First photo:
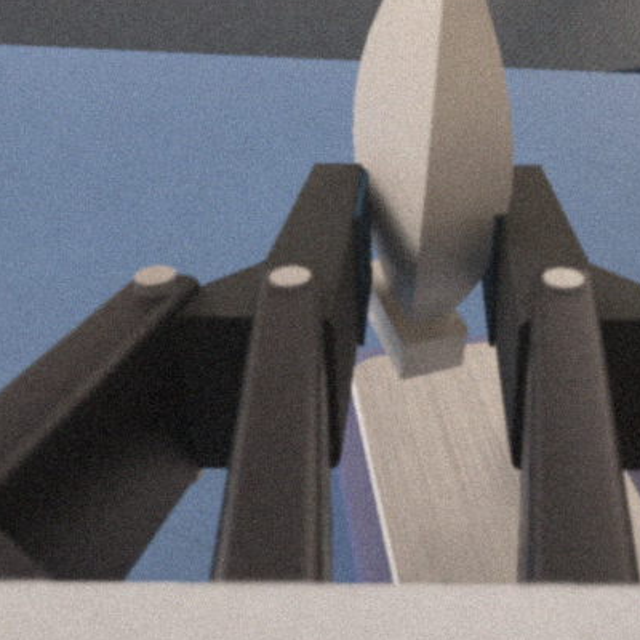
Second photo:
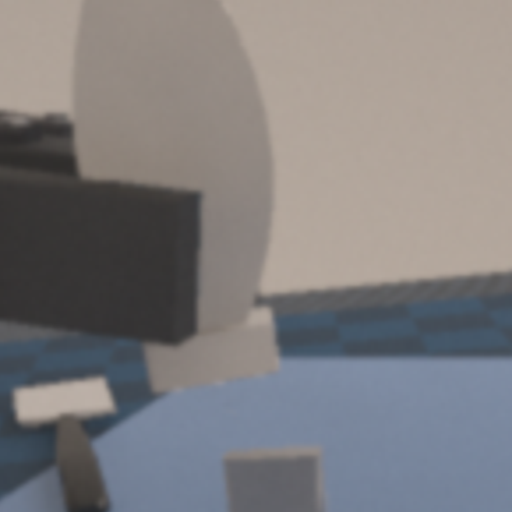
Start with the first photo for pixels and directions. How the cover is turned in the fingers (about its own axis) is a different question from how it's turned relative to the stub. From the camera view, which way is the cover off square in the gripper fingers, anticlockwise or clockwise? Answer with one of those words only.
anticlockwise
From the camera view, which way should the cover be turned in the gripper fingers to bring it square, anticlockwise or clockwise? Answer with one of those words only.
clockwise
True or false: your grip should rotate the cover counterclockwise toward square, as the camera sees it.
False
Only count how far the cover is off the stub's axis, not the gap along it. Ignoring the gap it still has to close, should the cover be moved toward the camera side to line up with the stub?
No
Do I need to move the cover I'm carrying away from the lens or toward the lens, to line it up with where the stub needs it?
I need to move it away from the lens.
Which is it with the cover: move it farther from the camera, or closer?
Move it farther from the camera, 24.8 mm.
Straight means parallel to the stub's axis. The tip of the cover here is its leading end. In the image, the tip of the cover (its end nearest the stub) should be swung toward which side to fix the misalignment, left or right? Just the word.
right
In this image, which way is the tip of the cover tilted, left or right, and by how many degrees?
Left, 3 degrees
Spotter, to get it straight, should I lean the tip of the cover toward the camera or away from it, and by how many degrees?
Toward the camera, 3°
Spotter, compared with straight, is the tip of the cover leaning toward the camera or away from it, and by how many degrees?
Away from the camera, 3°
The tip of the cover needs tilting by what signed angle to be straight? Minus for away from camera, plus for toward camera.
+3°
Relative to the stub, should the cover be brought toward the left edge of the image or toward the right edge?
It should be brought toward the right edge.
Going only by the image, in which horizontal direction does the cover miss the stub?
Leftward
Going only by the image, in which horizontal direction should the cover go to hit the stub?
Rightward
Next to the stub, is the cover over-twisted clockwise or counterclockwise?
counterclockwise
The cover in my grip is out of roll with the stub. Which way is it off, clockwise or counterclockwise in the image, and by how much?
Counterclockwise, by 9°.
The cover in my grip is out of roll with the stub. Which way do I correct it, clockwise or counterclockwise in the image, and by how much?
Clockwise, by 9°.
